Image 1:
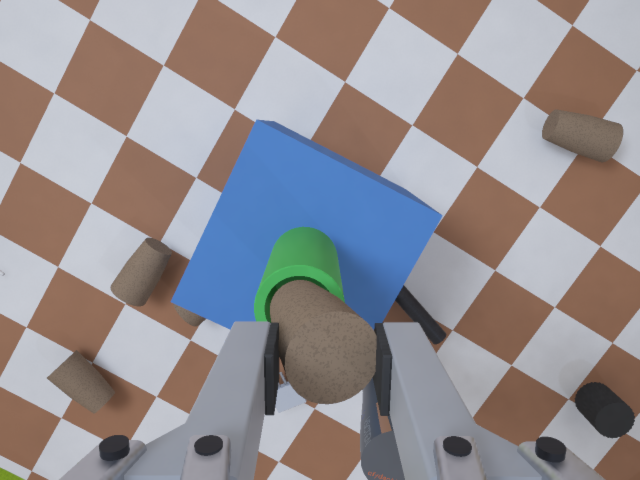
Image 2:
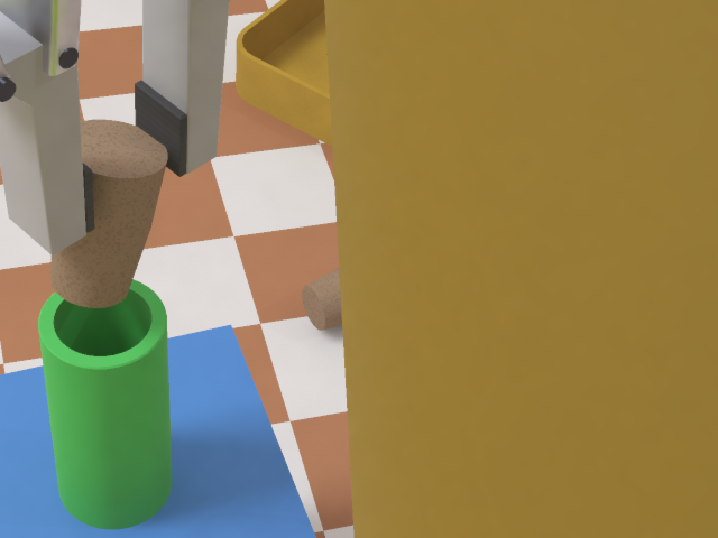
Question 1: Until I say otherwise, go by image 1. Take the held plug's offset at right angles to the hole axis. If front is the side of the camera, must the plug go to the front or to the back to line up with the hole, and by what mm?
To the back, 4 mm.

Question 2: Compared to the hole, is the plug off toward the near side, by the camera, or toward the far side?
Toward the near side, 4 mm.

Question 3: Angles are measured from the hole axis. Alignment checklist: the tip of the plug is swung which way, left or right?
left

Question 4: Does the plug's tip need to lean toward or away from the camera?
It needs to lean toward the camera.
